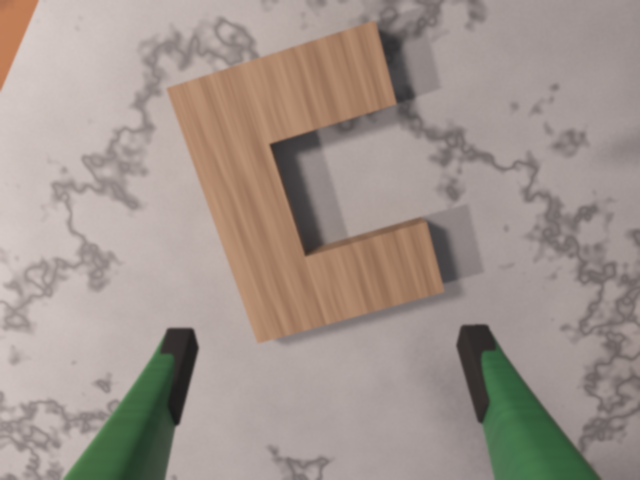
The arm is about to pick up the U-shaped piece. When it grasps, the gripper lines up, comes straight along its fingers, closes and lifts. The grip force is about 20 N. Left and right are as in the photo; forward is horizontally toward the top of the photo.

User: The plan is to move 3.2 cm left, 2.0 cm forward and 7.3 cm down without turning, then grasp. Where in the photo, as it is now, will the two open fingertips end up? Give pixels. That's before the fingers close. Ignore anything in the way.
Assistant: [160, 210] and [324, 207]

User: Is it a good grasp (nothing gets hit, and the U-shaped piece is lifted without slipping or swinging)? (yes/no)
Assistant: yes

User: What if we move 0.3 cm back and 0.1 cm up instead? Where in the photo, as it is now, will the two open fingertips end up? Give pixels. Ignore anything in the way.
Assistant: [197, 351] and [457, 348]

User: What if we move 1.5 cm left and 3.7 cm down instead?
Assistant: [181, 288] and [379, 286]

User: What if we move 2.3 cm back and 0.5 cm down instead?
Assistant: [207, 410] and [446, 407]
